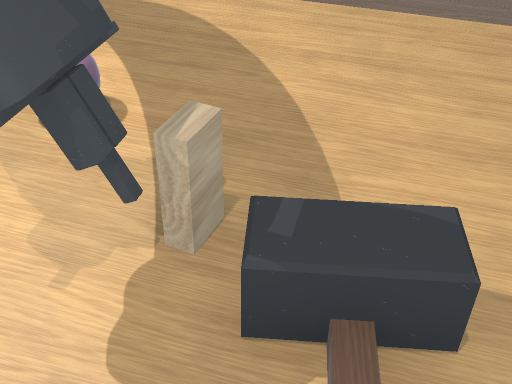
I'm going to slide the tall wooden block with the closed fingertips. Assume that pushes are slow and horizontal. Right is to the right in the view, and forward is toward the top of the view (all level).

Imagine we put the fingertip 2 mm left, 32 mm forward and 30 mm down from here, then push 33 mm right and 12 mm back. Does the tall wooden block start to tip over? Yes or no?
No
